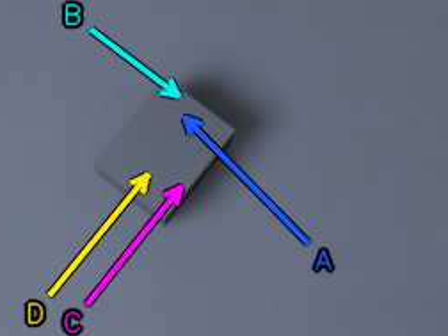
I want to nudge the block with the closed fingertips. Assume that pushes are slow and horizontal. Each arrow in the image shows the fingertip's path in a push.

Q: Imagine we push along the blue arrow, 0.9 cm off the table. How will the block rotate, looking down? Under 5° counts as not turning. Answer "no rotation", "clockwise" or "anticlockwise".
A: anticlockwise
